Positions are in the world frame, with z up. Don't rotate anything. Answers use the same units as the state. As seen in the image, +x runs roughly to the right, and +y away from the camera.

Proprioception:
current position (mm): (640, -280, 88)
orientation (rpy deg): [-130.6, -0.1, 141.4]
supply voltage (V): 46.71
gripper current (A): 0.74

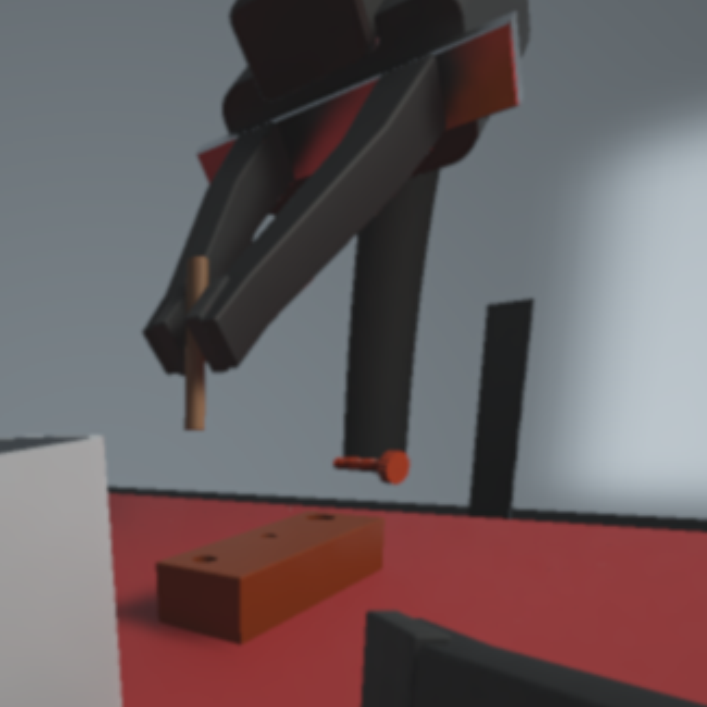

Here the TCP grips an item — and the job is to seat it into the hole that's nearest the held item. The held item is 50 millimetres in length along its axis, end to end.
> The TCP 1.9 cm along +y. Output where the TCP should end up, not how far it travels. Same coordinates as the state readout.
(640, -261, 88)
